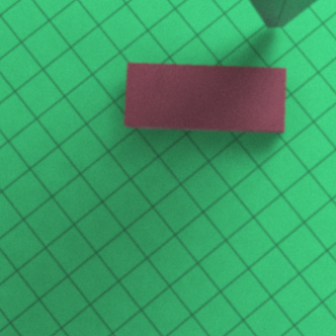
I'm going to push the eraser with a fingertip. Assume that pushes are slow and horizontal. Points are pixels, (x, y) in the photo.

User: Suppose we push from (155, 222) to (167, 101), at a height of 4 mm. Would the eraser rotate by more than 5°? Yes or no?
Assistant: Yes

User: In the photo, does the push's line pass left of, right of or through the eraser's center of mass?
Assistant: Left of it

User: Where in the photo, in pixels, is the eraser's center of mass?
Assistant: (207, 98)
